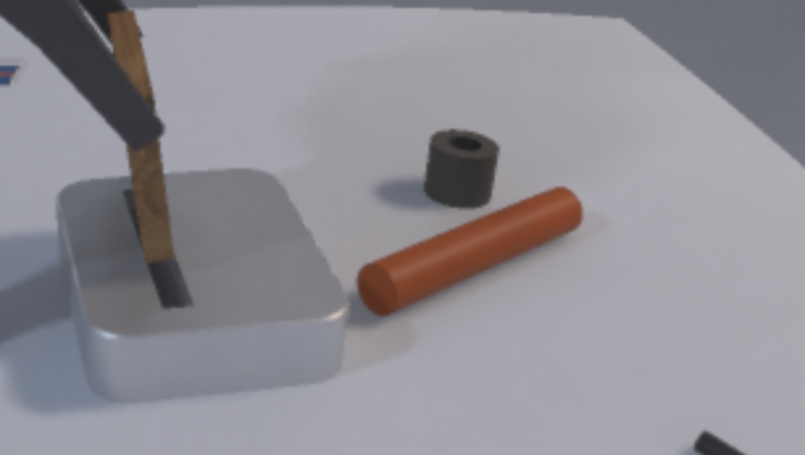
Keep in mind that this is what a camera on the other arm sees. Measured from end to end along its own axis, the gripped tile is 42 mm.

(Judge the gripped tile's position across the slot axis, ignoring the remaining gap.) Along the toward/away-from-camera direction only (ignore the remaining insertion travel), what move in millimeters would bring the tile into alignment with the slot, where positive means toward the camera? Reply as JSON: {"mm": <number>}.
{"mm": 12}
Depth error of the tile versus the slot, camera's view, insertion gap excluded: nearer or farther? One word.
farther
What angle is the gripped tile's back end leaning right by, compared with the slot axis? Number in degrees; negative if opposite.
-7
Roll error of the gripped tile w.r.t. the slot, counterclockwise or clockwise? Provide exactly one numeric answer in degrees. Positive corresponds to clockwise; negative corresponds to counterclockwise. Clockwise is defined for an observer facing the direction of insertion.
+5
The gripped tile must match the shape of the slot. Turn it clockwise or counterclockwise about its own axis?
Counterclockwise
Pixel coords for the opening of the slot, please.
(155, 243)
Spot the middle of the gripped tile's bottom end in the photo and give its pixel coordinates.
(149, 203)
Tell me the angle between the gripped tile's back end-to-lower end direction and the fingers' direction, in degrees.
27
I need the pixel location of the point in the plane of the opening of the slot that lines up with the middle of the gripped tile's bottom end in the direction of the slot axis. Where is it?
(149, 219)
